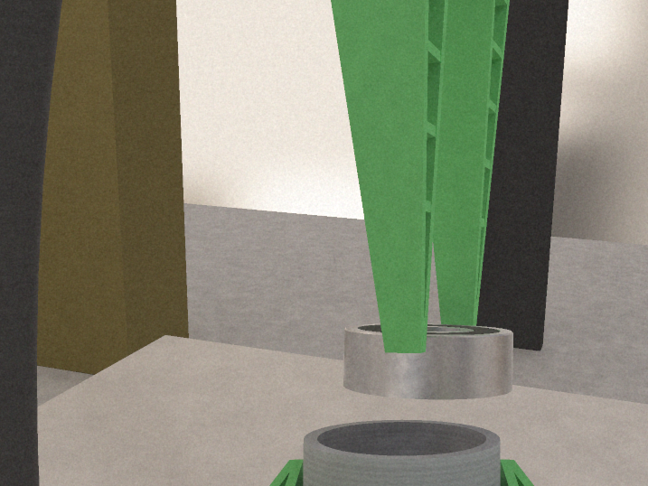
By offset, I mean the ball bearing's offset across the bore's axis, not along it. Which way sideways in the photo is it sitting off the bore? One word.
right

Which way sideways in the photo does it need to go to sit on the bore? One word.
left

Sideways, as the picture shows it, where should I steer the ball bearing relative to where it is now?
Further left
